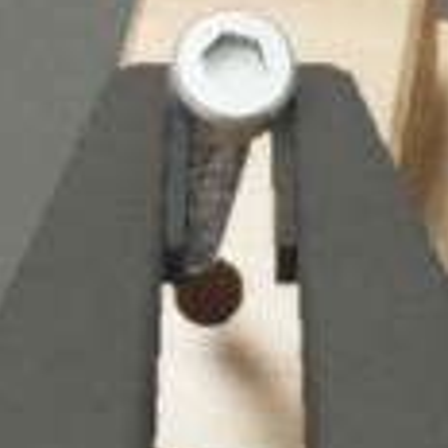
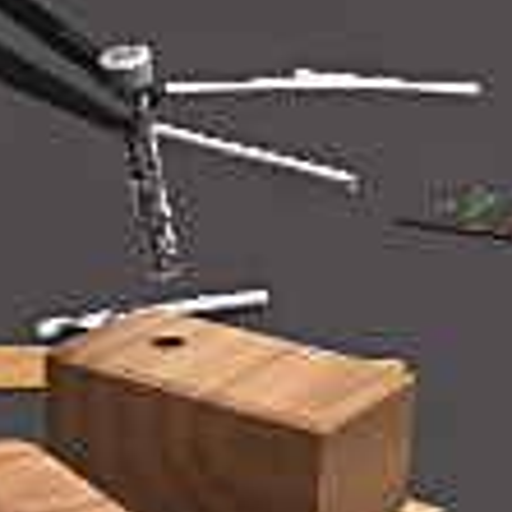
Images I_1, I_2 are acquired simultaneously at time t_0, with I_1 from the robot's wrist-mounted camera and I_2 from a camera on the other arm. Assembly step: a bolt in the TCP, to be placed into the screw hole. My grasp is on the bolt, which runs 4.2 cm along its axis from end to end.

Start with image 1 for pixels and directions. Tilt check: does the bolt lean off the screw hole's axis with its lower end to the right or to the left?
left
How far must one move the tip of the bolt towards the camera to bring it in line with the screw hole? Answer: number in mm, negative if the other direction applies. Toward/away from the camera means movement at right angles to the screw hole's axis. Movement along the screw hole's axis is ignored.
-0.7
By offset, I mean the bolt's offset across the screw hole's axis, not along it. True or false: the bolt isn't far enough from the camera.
True
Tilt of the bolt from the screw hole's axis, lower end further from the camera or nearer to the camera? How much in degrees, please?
9° further
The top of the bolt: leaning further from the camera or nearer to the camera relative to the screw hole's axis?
nearer
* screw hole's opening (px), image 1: x=208, y=291
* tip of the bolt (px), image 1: x=190, y=243
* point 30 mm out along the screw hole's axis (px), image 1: x=168, y=157
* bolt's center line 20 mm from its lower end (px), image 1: x=208, y=168
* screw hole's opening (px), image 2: x=166, y=342
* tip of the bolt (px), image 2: x=163, y=273
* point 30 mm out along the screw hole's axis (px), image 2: x=167, y=187
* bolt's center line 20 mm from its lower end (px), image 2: x=145, y=173
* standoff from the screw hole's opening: 13.6 mm
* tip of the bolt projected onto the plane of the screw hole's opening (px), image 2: x=163, y=341
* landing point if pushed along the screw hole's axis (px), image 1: x=207, y=298
